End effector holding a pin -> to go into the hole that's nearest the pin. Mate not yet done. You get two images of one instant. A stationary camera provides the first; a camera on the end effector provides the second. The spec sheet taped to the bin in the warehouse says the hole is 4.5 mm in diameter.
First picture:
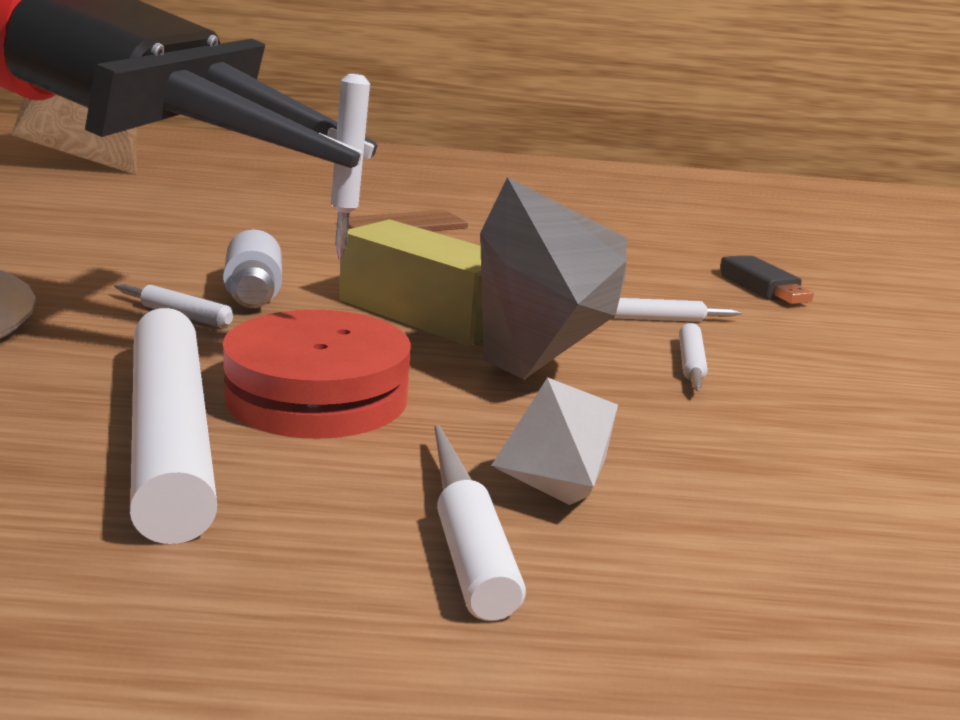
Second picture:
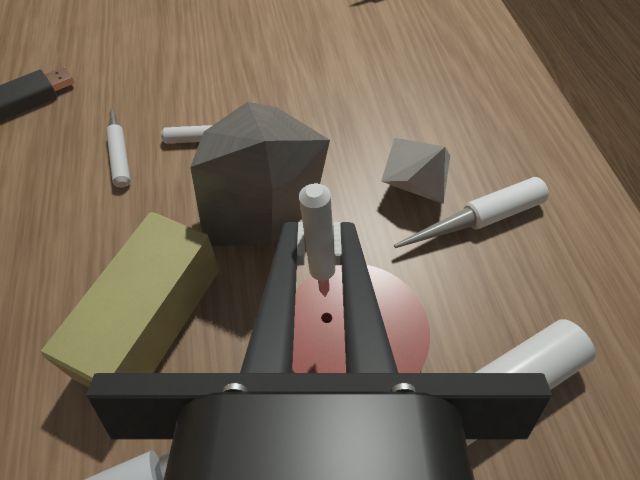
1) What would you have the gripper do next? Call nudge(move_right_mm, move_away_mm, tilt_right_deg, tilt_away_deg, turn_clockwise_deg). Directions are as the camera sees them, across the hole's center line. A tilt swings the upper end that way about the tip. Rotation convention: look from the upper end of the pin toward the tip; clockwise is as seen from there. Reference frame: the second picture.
nudge(0.8, 2.2, 3, -3, 0)
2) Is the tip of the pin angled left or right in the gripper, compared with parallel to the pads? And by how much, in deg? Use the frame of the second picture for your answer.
3.4° right
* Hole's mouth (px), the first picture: (343, 331)
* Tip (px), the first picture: (339, 260)
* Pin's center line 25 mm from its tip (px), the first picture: (346, 182)
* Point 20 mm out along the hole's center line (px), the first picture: (344, 273)
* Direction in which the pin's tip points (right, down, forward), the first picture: [-0.14, 0.93, 0.35]
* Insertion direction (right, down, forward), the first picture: [-0.07, 0.92, 0.39]
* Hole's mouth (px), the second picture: (326, 317)
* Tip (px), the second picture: (325, 296)
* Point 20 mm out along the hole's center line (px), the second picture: (327, 295)
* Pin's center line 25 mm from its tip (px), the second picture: (321, 257)
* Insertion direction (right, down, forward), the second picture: [0.00, 0.54, 0.84]
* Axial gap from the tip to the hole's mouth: 24 mm
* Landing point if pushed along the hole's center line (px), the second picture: (324, 323)
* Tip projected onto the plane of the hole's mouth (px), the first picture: (338, 330)
